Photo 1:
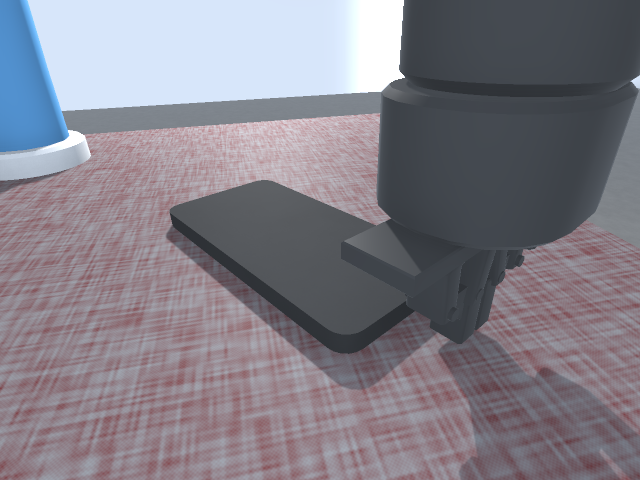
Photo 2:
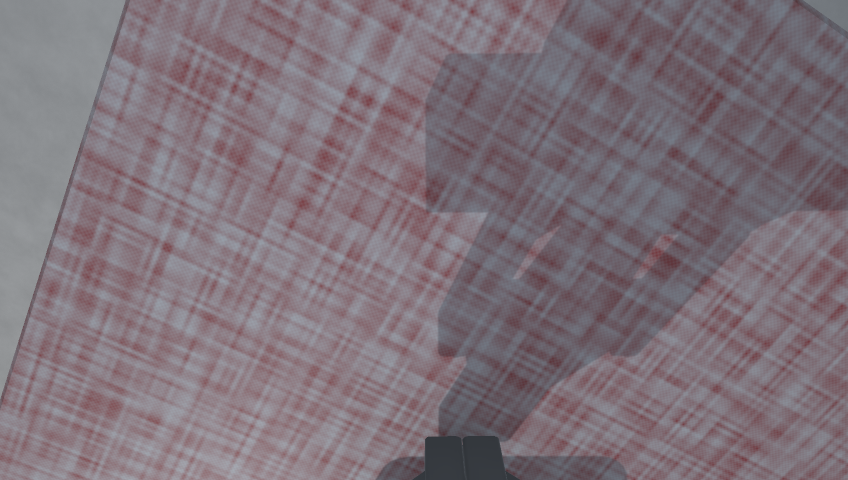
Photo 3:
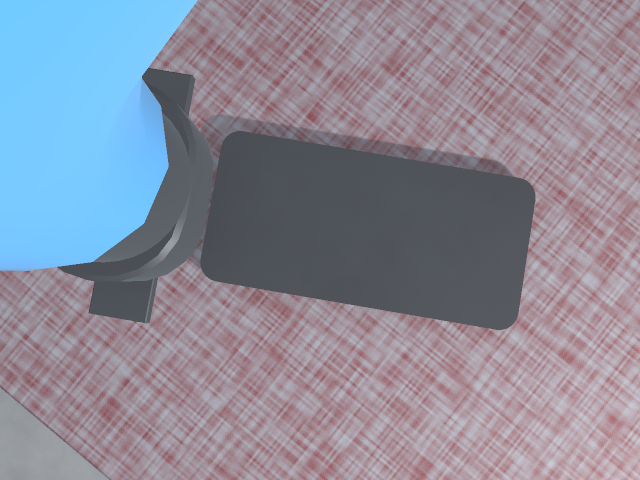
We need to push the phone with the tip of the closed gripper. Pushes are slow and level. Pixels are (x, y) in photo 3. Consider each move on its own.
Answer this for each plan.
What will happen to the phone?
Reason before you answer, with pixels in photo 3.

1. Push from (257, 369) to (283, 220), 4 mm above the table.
Center of mass: (367, 230)
Looking along the push, its line passes 42 mm left of the center of mass.
Pushing on the left turns it clockwise.
Answer: It slides, and turns clockwise by about 25° (seen from above).

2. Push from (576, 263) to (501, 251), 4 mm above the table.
Center of mass: (367, 230)
Looking along the push, its line passes 1 mm right of the center of mass.
That leaves almost no lever to turn it.
Answer: It slides along with almost no turn.

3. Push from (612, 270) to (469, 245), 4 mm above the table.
Center of mass: (367, 230)
Looking along the push, its line passes 1 mm right of the center of mass.
That leaves almost no lever to turn it.
Answer: It slides along with almost no turn.

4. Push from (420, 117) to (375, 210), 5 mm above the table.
Center of mass: (367, 230)
Looking along the push, its line passes 1 mm right of the center of mass.
That leaves almost no lever to turn it.
Answer: It slides along with almost no turn.

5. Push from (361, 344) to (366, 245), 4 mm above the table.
Center of mass: (367, 230)
The line of the push goes through the center of mass.
That leaves almost no lever to turn it.
Answer: It slides along with almost no turn.
